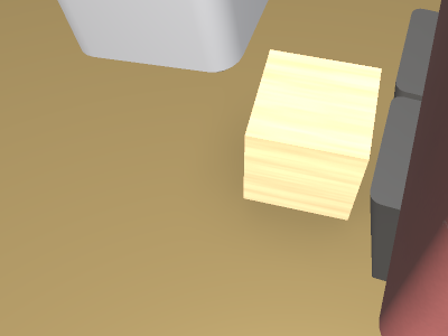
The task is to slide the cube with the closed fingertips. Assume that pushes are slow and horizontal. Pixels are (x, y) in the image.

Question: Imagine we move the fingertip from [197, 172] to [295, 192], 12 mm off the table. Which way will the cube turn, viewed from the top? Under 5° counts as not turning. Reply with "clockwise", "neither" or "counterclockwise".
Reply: counterclockwise
